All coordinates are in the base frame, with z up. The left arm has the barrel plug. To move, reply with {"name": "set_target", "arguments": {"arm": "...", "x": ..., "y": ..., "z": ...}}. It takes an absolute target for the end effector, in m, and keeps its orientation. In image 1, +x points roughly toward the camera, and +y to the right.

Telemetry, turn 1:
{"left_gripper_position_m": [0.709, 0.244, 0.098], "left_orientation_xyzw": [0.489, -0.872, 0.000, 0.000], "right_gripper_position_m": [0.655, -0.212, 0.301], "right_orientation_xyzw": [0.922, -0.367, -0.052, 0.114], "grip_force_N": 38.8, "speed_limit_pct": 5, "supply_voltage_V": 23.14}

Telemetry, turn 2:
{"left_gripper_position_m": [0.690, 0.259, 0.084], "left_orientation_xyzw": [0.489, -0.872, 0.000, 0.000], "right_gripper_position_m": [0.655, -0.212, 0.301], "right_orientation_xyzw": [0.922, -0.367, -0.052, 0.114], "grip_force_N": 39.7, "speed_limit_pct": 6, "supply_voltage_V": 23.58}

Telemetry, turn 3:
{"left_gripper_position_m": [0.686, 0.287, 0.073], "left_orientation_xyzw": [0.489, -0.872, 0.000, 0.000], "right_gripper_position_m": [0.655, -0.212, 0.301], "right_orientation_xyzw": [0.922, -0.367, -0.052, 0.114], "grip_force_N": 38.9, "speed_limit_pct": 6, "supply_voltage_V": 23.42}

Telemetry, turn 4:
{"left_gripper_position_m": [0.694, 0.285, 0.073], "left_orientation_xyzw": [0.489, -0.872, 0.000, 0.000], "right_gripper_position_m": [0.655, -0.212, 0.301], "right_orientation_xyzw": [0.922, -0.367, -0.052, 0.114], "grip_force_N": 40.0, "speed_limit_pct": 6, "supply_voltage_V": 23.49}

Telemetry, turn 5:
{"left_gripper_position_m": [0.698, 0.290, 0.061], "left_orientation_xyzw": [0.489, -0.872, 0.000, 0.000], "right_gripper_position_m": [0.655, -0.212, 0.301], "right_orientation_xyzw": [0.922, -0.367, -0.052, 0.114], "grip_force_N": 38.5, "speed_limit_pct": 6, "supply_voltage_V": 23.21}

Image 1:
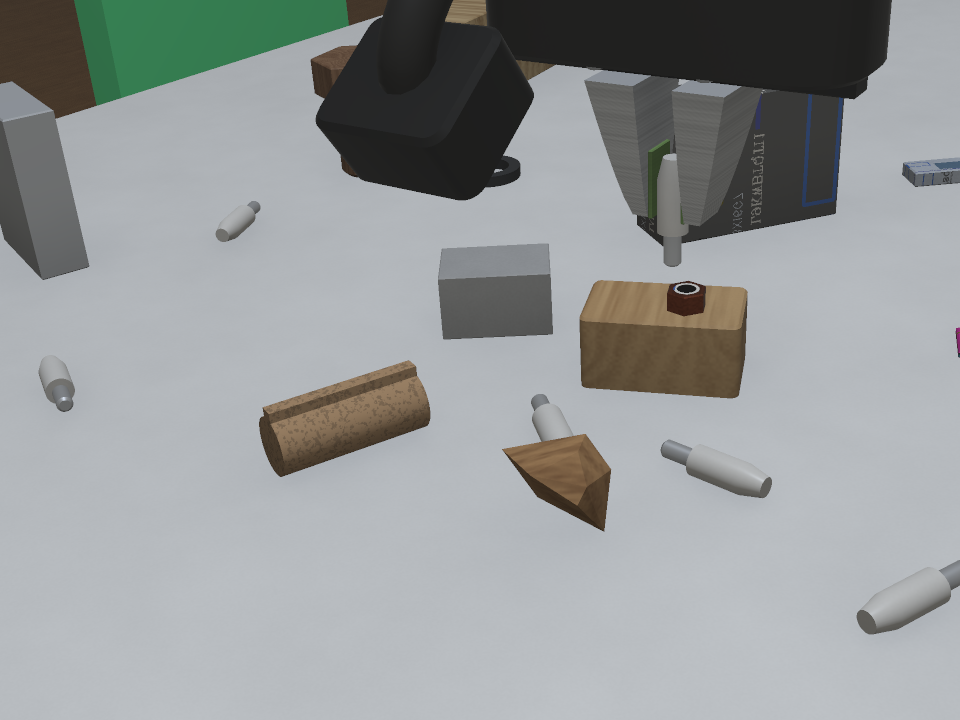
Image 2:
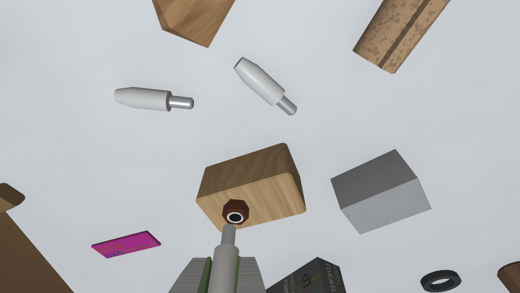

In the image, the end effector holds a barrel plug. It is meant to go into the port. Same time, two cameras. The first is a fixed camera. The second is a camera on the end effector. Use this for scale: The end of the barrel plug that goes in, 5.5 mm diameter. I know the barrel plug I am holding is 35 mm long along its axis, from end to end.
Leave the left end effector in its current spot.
{"name": "set_target", "arguments": {"arm": "left", "x": 0.698, "y": 0.290, "z": 0.061}}

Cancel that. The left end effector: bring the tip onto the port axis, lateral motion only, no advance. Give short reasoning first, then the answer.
Now at [0.698, 0.290, 0.061]
Move by [-0.009, 0.005, 0.000]
x: 0.698 - 0.009 = 0.689
y: 0.290 + 0.005 = 0.295
z: 0.061 + 0.000 = 0.061
Final answer: {"name": "set_target", "arguments": {"arm": "left", "x": 0.689, "y": 0.295, "z": 0.061}}

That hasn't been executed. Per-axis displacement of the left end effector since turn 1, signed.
[-0.011, 0.046, -0.037]
